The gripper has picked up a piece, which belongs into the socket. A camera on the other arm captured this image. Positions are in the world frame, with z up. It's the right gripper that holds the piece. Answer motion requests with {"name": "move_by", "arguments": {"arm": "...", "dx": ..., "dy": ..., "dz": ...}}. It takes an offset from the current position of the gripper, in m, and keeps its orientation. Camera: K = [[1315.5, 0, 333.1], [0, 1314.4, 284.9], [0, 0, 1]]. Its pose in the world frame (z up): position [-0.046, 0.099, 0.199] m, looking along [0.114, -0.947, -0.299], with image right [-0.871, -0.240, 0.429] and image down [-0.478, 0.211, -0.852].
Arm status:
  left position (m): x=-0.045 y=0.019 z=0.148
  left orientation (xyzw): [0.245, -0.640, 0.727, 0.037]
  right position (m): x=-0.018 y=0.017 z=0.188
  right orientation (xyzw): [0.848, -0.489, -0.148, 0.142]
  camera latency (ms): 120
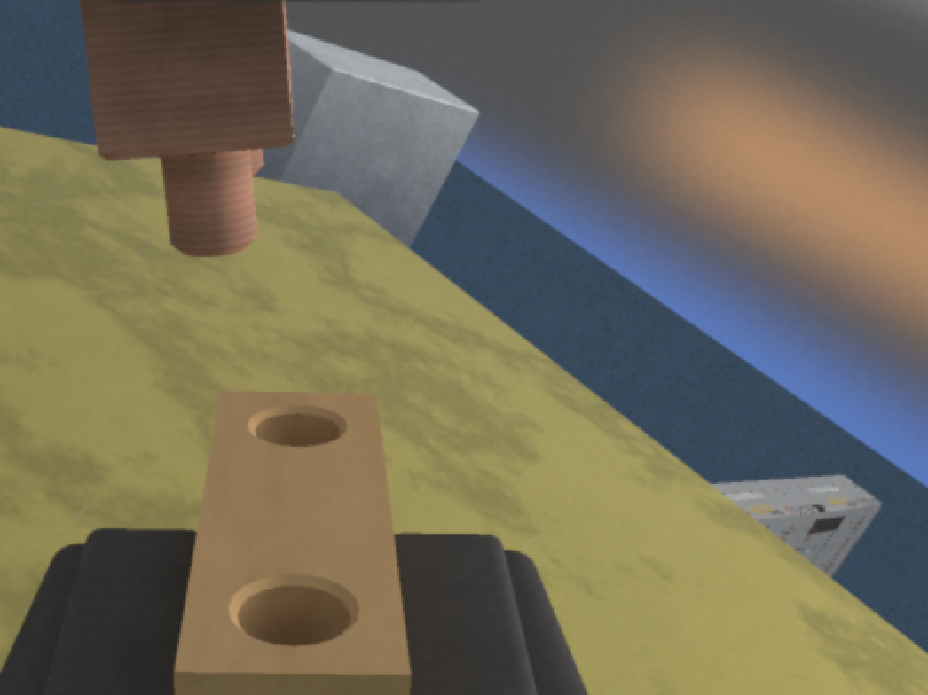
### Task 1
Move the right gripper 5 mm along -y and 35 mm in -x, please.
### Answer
{"name": "move_by", "arguments": {"arm": "right", "dx": -0.035, "dy": -0.005, "dz": 0.000}}

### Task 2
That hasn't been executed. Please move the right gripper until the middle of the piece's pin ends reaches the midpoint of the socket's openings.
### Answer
{"name": "move_by", "arguments": {"arm": "right", "dx": -0.014, "dy": 0.008, "dz": -0.012}}
